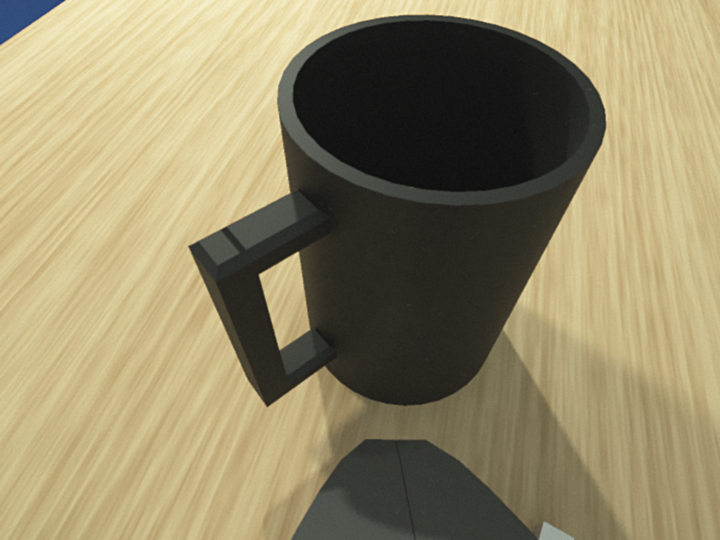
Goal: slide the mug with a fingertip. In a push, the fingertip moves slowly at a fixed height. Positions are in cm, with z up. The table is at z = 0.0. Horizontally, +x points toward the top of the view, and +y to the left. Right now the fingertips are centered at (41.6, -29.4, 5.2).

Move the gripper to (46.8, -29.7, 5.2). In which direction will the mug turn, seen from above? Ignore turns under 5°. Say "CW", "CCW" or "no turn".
no turn

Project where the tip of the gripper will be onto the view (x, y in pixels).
(397, 271)

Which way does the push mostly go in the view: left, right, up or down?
up

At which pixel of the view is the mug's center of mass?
(398, 256)

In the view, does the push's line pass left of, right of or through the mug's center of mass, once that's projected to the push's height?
Through it

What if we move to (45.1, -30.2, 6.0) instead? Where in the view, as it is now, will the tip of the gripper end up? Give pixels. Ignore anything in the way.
(420, 304)

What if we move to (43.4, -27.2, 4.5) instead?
(310, 383)

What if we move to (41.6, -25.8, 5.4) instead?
(239, 444)
